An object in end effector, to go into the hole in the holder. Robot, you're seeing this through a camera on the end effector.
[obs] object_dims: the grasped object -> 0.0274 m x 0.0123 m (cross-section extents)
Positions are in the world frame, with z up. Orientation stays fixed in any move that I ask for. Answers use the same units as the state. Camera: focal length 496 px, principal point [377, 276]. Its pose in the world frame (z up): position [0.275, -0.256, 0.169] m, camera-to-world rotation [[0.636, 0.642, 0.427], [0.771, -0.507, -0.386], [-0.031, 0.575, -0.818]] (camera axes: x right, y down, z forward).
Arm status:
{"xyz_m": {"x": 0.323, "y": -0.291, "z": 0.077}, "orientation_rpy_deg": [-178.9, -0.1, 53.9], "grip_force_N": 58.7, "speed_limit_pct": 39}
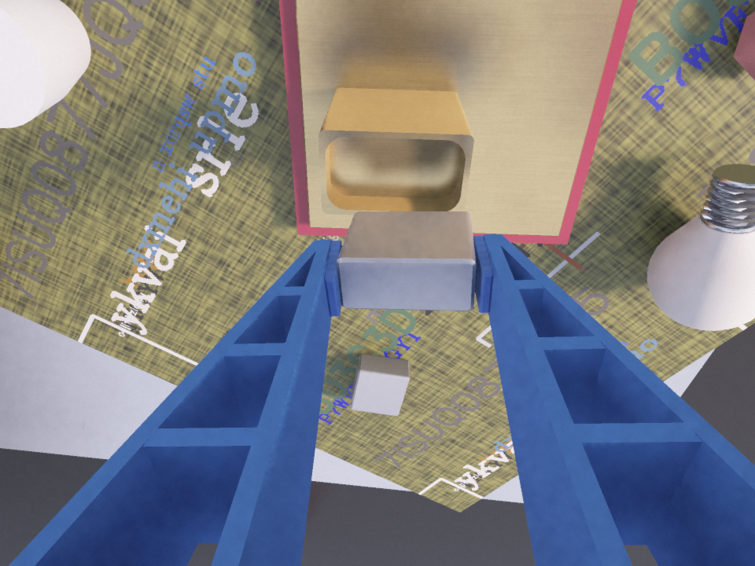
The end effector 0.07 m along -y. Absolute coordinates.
{"x": 0.323, "y": -0.361, "z": 0.077}

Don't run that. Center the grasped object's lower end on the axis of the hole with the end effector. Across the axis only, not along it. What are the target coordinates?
{"x": 0.314, "y": -0.289, "z": 0.077}
